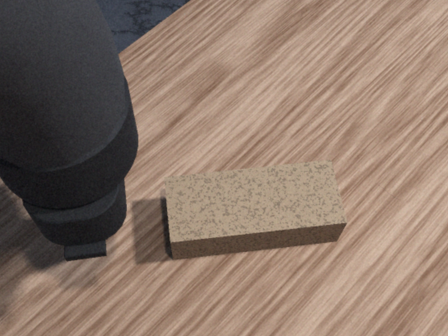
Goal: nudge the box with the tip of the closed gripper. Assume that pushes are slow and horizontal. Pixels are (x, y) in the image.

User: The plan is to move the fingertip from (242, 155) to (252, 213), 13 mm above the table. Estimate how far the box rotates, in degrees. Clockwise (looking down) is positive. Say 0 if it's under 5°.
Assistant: 0
